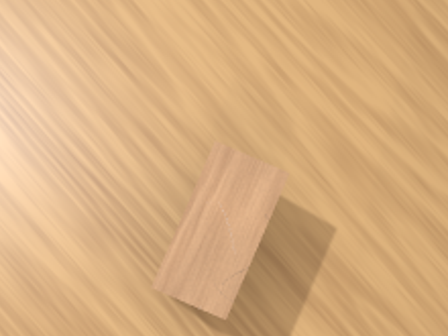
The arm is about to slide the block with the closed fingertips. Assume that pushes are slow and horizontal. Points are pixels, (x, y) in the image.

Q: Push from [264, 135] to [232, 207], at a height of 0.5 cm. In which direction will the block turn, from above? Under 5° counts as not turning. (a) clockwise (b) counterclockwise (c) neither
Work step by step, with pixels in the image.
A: In the image, it goes mostly down.
The center of mass is at [219, 236].
The push's line passes through the center of mass.
Pushing down, through the center of mass, slides it with almost no turn.
Answer: c
